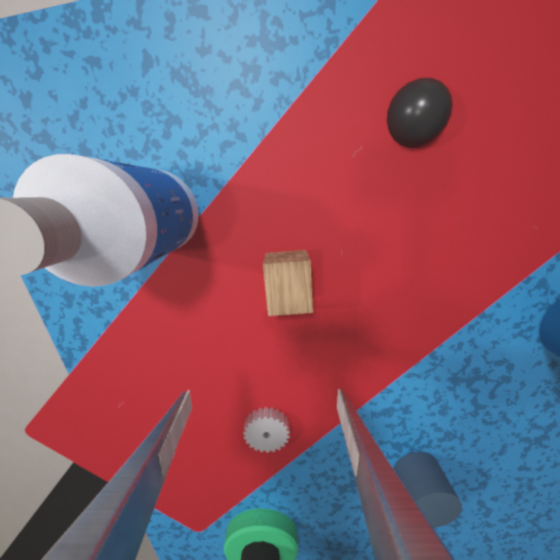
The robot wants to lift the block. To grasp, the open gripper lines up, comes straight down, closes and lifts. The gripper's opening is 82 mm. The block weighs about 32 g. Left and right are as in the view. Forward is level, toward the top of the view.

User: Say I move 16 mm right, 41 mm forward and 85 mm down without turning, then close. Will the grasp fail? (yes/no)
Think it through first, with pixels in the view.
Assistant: Open fingertips: (238, 281) and (339, 280)
Their height above the table: 21 mm
Way in: clear.
The fingers overlap it by 17 mm from their tips.
Width at the pads: 34 mm
Once gripped, the pads press on it head-on.
Weight: about 32 g
Center of mass: (288, 281), 1 mm horizontally from the middle of where it's gripped
The pads can hold that.
Answer: no

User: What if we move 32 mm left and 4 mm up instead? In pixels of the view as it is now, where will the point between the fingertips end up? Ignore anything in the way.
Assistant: (204, 403)

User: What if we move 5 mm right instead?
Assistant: (273, 398)
